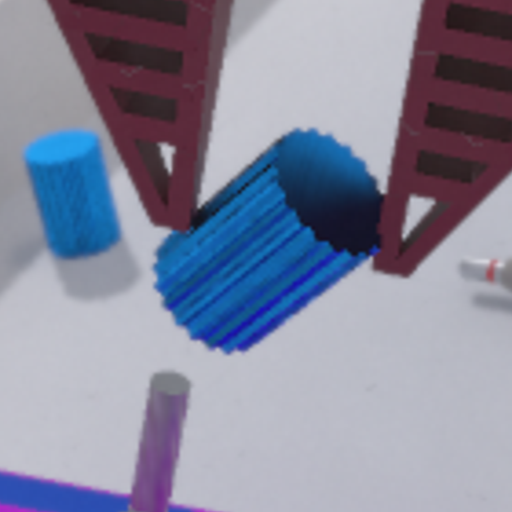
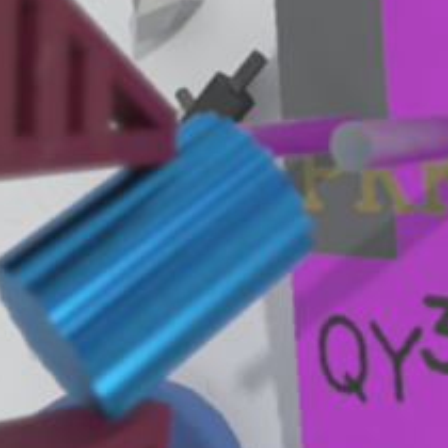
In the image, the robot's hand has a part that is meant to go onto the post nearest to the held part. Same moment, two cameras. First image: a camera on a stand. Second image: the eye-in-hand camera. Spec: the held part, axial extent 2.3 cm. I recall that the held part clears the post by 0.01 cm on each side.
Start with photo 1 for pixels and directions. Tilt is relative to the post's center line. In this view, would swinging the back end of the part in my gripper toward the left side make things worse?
No
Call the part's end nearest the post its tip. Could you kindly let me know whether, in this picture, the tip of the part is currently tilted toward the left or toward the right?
The tip is tilted toward the left.
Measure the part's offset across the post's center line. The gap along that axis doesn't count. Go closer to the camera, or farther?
Farther.
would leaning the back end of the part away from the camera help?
yes
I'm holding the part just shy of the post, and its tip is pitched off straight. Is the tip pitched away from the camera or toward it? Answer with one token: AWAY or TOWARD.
AWAY
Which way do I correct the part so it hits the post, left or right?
left
